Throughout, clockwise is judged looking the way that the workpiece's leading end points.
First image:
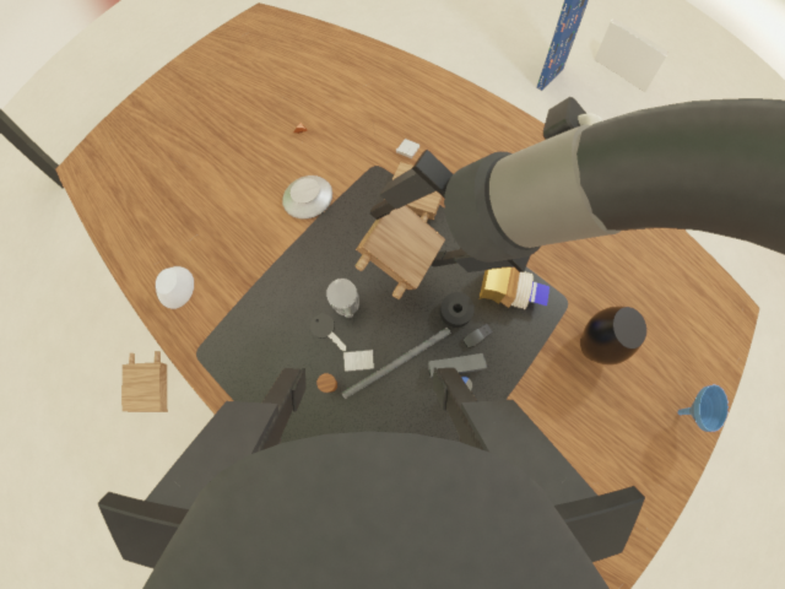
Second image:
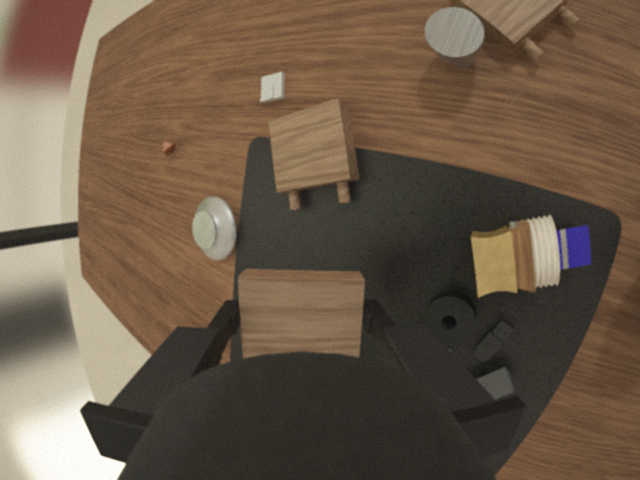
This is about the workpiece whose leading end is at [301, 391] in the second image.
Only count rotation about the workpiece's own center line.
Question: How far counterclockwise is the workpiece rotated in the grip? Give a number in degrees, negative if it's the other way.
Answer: -3
